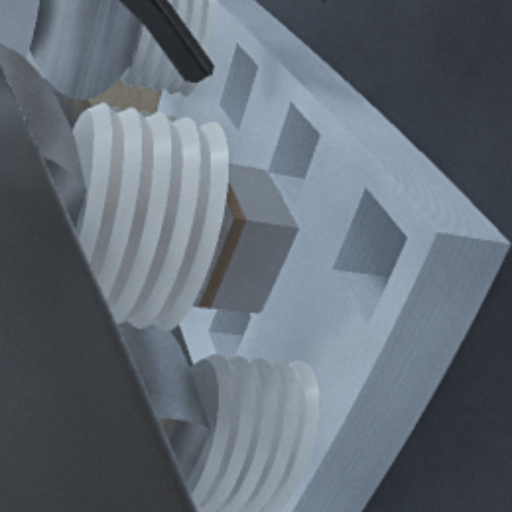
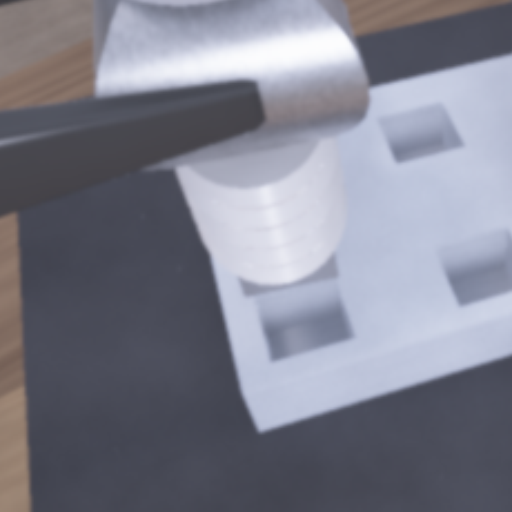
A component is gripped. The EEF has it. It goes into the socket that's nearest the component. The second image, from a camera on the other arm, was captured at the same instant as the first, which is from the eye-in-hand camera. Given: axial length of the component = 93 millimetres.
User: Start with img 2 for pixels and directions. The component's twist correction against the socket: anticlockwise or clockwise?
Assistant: The twist correction is anticlockwise.
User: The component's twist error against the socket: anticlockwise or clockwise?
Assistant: The twist error is clockwise.
